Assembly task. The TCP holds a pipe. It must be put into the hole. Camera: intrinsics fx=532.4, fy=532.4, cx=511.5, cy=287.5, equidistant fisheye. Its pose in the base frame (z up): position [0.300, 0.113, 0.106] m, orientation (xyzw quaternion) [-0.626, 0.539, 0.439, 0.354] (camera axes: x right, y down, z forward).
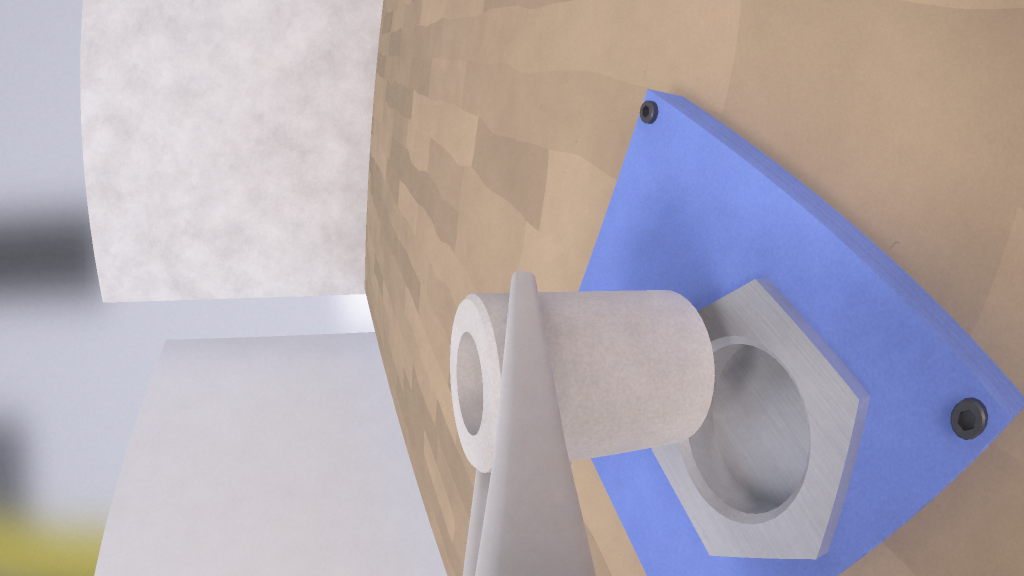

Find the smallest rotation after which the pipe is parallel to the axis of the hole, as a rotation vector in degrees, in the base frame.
[2, -1, 0]
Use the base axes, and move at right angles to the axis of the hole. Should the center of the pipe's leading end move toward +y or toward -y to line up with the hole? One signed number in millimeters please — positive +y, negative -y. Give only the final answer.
-21.8
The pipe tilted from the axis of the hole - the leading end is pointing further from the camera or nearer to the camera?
Nearer
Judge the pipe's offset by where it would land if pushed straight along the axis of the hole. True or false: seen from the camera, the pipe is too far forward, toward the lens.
False
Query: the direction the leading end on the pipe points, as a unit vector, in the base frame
[-0.01, -0.04, -1.00]
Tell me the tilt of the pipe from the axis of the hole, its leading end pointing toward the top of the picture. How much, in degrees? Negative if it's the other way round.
-1.5
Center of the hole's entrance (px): (735, 432)
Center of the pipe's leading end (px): (665, 366)
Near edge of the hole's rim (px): (801, 423)
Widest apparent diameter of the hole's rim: 173 px
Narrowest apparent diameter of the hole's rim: 119 px
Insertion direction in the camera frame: [0.93, -0.03, 0.36]
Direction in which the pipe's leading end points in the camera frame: [0.94, -0.01, 0.33]
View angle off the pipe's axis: 54.8 degrees
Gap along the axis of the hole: 6.3 mm
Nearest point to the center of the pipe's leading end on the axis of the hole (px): (716, 437)
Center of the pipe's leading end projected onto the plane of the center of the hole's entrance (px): (684, 364)
